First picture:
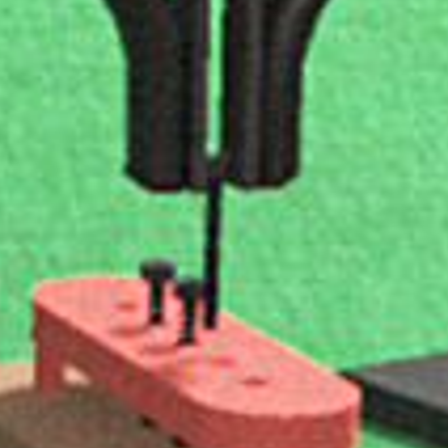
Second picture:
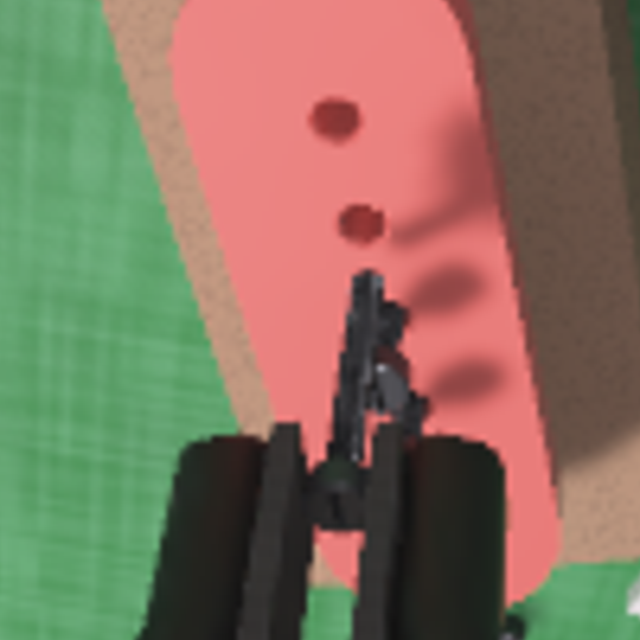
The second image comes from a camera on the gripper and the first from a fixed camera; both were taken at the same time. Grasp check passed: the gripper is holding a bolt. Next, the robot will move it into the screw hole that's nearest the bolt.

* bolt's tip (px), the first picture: (209, 330)
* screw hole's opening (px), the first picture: (219, 361)
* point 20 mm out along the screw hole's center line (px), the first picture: (227, 229)
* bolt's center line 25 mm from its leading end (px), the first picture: (214, 162)
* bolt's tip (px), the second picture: (368, 281)
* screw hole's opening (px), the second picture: (363, 225)
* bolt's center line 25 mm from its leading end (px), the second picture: (339, 501)
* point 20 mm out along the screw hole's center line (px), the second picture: (336, 373)
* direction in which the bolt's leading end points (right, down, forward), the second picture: [0.00, -0.73, 0.68]
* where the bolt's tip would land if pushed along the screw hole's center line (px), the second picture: (373, 254)
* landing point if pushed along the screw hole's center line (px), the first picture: (208, 356)
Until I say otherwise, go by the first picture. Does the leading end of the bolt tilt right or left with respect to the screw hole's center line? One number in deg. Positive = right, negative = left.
2
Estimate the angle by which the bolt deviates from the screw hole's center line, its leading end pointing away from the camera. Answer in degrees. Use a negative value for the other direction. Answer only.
-5
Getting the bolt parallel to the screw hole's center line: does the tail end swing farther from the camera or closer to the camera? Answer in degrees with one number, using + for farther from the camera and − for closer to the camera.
-5
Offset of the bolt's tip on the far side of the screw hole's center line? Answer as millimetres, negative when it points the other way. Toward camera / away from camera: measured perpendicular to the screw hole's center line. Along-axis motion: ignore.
3
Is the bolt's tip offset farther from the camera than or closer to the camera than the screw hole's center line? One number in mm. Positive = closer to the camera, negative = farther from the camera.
-3
